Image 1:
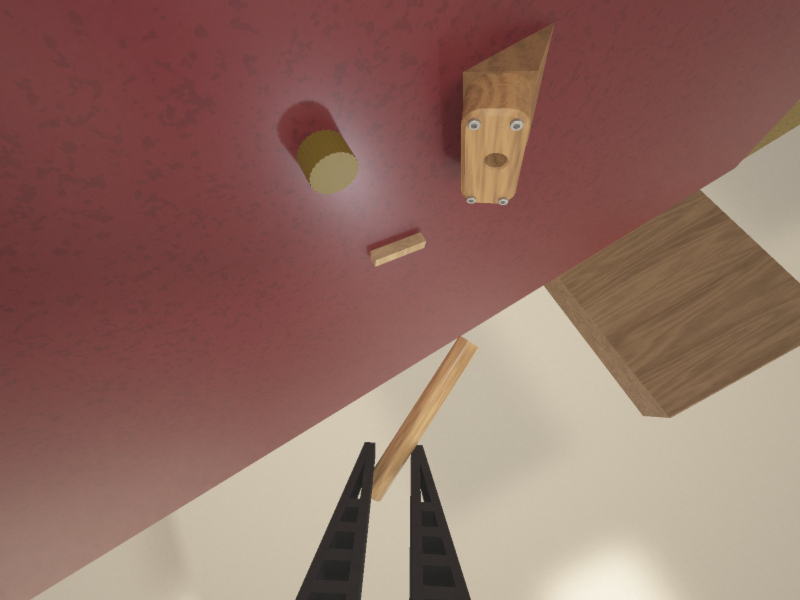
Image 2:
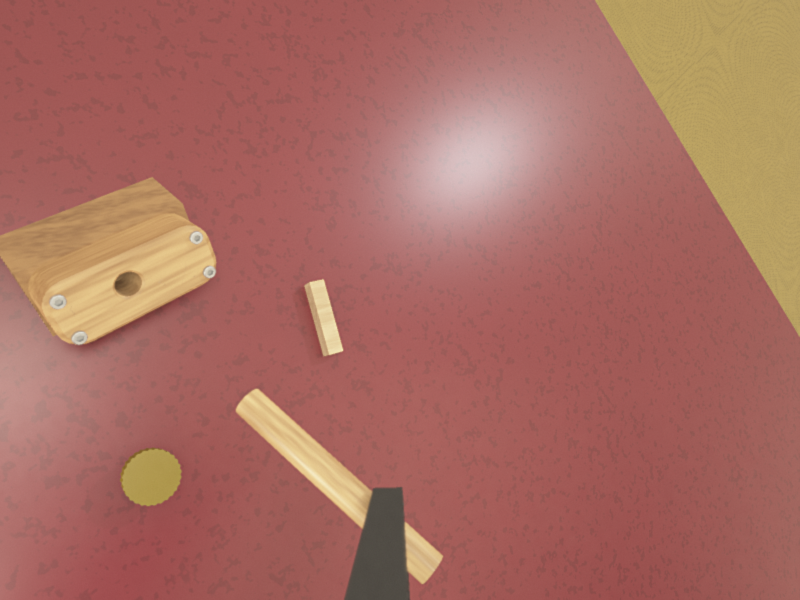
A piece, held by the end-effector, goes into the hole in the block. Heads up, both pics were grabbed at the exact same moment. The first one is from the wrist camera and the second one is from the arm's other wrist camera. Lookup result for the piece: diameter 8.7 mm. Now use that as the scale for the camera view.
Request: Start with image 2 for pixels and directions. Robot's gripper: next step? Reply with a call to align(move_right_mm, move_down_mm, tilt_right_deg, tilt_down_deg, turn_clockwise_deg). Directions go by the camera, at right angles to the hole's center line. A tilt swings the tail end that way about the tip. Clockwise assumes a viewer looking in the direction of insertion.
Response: align(-0.4, -4.1, -13, -25, 0)
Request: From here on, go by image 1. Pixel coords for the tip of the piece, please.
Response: (469, 341)
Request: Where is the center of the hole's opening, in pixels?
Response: (495, 161)
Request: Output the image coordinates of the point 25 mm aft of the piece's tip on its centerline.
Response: (433, 396)
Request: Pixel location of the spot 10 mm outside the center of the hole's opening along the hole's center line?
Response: (493, 180)
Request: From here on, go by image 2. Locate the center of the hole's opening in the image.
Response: (129, 284)
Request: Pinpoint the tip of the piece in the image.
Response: (247, 400)
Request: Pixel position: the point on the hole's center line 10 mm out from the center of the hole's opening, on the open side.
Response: (139, 294)
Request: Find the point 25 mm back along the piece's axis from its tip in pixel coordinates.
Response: (311, 459)
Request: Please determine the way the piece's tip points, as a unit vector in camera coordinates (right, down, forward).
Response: [-0.77, -0.61, 0.20]
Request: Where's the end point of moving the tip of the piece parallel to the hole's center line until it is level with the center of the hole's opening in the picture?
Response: (133, 294)
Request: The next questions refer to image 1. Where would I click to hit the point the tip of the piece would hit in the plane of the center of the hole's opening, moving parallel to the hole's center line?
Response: (486, 161)
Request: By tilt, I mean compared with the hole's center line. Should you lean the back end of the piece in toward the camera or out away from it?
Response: toward
